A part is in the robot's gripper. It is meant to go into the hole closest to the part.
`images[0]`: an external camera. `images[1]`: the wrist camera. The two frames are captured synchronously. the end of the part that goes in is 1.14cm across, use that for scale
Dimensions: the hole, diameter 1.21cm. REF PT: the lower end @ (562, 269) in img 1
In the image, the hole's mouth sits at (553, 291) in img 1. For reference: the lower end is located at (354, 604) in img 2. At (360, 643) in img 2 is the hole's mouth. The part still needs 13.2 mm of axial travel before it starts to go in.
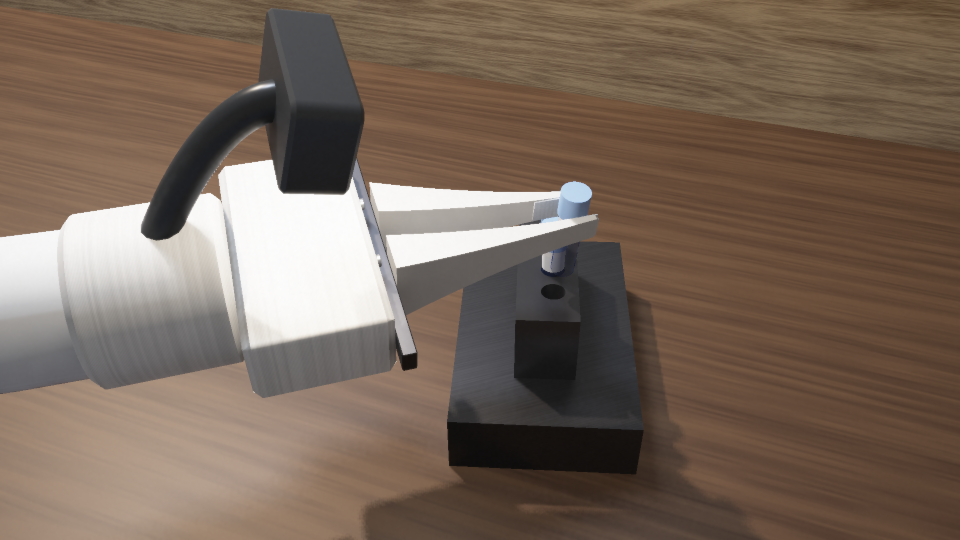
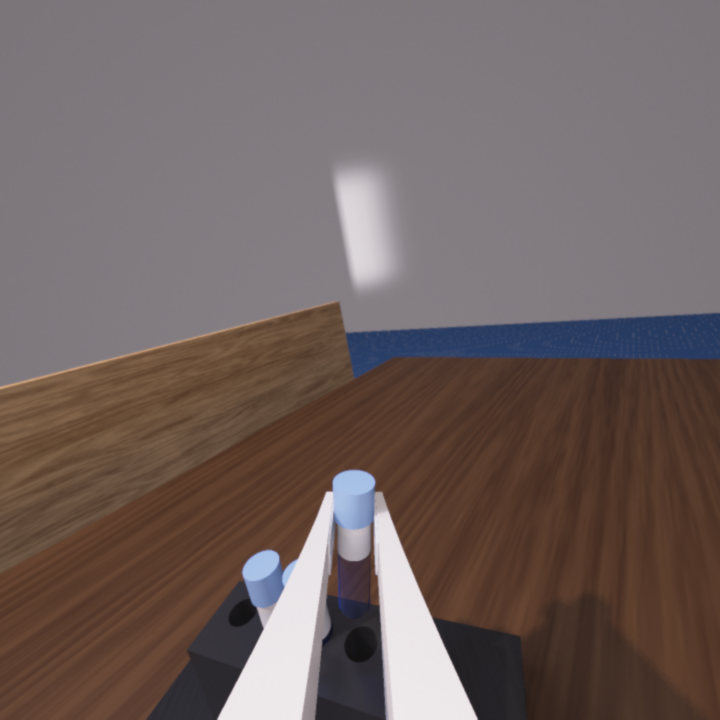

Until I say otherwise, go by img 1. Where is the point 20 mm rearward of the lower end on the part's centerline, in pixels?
(567, 239)
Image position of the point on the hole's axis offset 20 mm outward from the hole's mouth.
(555, 259)
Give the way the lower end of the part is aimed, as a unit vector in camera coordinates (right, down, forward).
[-0.05, 0.68, 0.74]
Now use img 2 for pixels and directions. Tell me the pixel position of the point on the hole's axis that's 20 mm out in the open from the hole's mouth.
(350, 599)
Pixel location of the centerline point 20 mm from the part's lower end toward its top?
(354, 558)
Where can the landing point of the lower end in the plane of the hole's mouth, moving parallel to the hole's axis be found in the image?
(361, 632)
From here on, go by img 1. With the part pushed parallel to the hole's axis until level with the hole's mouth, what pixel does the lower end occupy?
(560, 290)
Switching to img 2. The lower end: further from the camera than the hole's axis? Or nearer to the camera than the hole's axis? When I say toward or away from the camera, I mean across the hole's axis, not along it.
Further
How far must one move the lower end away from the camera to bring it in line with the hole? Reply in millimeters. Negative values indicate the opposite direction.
-3.7
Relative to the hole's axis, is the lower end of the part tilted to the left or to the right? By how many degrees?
Left, 10.1°
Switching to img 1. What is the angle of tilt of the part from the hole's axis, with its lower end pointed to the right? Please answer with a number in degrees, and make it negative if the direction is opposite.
-4.5
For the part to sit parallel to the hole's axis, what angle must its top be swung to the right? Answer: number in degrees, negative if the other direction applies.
-4.5
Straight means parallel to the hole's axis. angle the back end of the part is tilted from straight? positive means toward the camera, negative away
+9.3°
